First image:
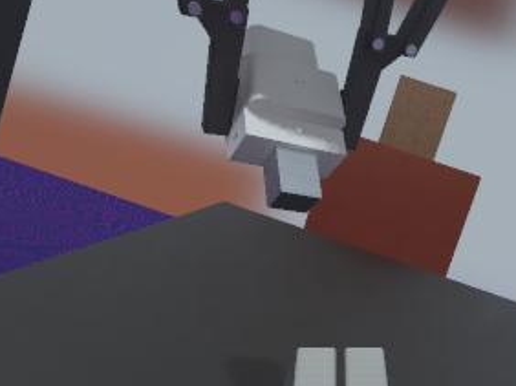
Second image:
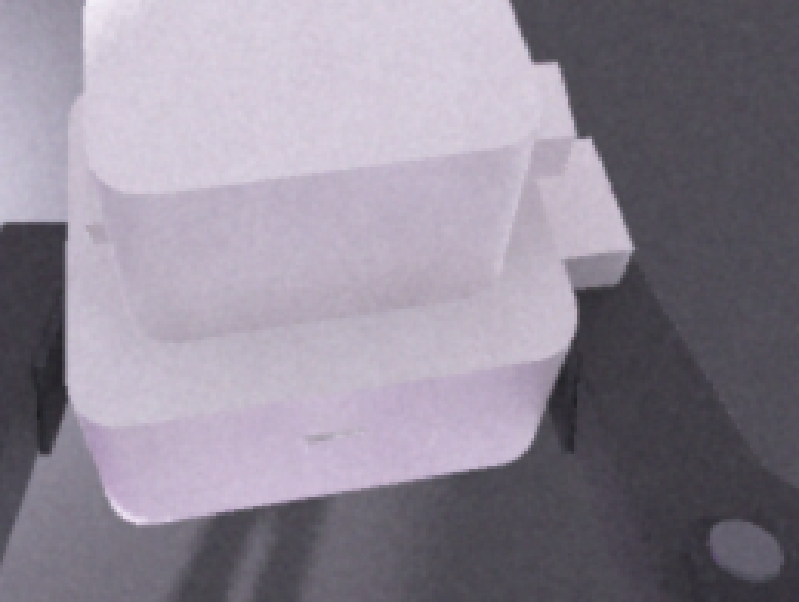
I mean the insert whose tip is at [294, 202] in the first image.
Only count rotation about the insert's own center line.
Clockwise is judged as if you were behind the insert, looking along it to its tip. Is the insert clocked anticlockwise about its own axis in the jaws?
yes
